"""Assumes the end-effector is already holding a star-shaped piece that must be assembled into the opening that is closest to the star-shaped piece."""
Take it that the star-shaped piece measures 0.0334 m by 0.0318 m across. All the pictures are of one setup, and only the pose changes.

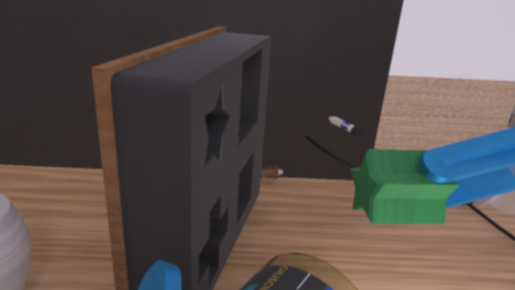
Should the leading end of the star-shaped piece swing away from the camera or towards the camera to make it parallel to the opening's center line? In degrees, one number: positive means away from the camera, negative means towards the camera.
21

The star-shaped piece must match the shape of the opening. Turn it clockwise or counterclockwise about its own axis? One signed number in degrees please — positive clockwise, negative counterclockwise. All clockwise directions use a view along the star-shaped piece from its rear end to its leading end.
3

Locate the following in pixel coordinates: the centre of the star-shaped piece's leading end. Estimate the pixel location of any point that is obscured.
(362, 187)

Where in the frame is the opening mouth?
(217, 129)

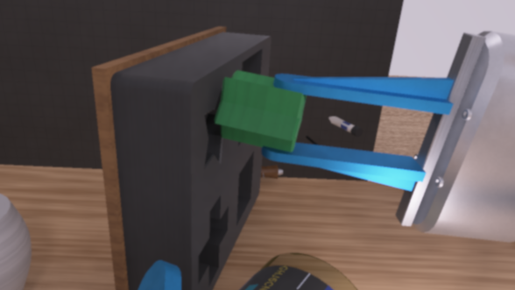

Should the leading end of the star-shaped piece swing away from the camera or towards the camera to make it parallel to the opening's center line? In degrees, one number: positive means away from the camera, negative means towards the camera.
3

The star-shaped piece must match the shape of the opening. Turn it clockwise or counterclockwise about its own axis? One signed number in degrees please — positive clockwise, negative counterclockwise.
-21

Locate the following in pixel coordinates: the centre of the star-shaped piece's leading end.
(224, 102)

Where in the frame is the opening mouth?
(217, 129)

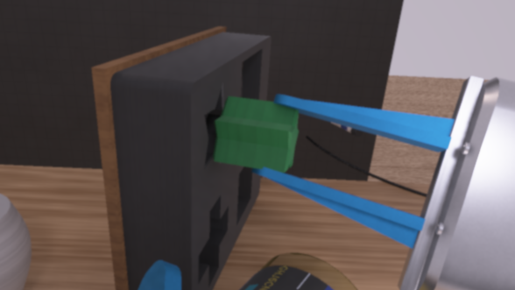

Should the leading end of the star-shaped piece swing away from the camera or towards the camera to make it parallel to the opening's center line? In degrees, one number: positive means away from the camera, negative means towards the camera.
0

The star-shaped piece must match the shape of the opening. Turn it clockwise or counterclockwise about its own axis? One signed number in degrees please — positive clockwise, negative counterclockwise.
0

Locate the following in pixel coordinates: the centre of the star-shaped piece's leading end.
(221, 130)

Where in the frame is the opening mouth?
(217, 129)

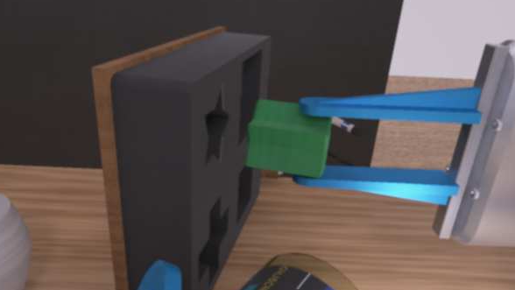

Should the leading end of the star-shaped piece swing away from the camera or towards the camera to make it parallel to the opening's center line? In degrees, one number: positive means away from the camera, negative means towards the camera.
0

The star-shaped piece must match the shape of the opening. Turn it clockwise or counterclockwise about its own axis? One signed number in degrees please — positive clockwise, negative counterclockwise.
0

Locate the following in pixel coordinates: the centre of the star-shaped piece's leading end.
(252, 134)

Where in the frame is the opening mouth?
(217, 129)

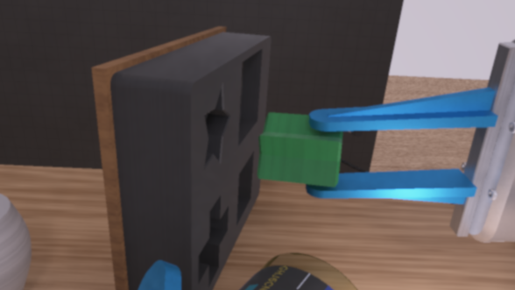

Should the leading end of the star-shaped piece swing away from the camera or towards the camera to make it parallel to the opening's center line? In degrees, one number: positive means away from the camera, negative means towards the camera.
-1

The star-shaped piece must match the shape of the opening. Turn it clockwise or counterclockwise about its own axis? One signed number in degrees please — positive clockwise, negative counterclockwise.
-6

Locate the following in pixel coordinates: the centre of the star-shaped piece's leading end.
(263, 148)

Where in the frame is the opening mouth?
(217, 129)

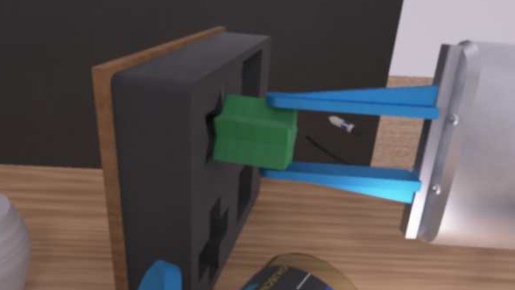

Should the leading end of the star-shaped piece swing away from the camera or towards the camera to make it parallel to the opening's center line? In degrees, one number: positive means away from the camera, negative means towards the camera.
0

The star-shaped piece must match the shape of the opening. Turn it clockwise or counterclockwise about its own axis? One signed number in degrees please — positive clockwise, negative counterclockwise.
0

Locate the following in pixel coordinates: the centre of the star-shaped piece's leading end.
(220, 129)

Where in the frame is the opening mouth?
(217, 129)

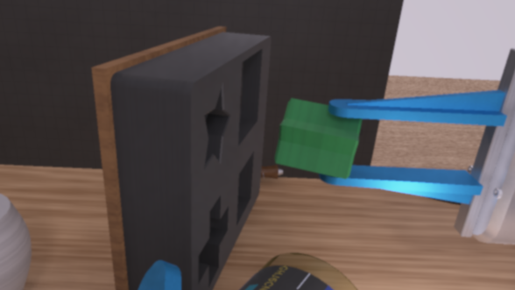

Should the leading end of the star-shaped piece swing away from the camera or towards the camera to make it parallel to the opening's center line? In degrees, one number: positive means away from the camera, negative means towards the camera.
1

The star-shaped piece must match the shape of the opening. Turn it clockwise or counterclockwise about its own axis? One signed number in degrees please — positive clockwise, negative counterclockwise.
4

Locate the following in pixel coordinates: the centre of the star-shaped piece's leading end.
(282, 132)

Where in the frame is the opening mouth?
(217, 129)

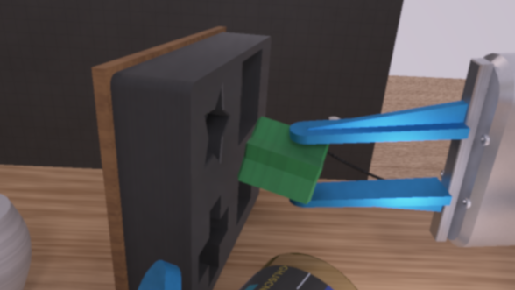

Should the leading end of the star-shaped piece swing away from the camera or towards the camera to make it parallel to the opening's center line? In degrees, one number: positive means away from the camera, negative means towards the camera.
4

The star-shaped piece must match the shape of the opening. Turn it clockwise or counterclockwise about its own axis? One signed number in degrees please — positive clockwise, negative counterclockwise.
3

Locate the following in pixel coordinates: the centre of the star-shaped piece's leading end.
(248, 149)

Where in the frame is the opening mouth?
(217, 129)
